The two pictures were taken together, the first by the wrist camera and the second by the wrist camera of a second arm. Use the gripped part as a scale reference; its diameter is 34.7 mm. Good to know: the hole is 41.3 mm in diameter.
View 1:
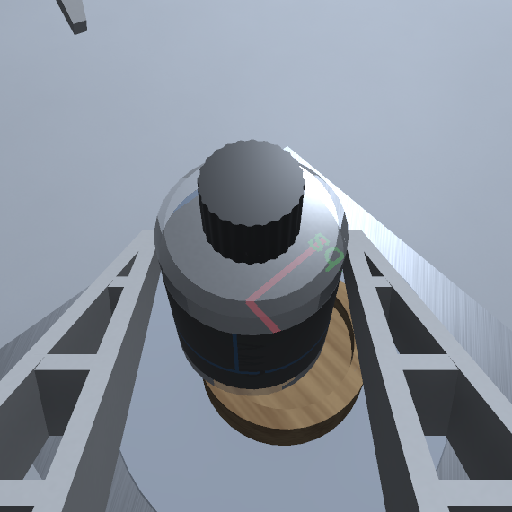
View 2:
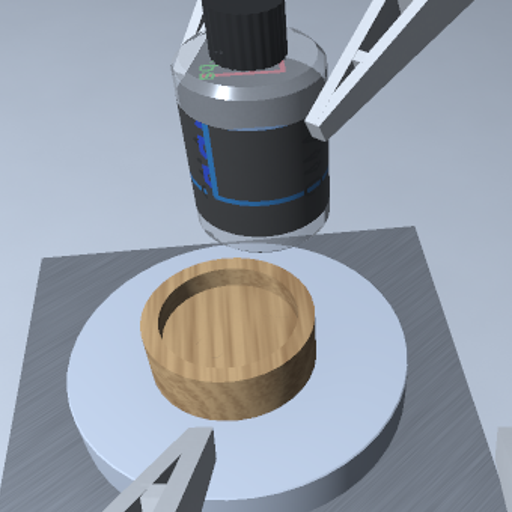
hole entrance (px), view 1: (283, 336)
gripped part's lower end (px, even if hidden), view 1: (252, 323)
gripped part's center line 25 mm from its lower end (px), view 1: (252, 273)
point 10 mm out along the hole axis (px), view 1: (284, 322)
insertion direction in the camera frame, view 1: [0.00, 0.62, 0.79]
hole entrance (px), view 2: (228, 315)
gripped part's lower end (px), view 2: (265, 215)
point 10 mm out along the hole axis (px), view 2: (224, 291)
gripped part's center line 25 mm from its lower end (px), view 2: (256, 131)
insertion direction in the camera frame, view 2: [-0.03, 0.66, 0.75]
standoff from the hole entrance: 34.2 mm
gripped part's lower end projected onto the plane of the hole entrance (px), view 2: (273, 305)
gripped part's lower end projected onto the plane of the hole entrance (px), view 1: (254, 372)

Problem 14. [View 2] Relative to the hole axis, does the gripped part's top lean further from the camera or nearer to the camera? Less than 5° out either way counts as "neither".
neither

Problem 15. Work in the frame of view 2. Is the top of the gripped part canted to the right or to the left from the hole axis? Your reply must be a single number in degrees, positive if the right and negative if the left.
0

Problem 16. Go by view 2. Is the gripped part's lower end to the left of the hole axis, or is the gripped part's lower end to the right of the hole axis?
right

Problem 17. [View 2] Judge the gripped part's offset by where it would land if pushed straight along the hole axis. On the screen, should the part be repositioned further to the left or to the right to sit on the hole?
It should be repositioned further to the left.

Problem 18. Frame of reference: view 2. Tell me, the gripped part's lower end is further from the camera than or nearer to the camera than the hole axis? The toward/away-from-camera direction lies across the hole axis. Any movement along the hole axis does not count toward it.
further

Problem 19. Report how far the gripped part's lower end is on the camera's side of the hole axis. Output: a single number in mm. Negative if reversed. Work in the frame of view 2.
-1.9
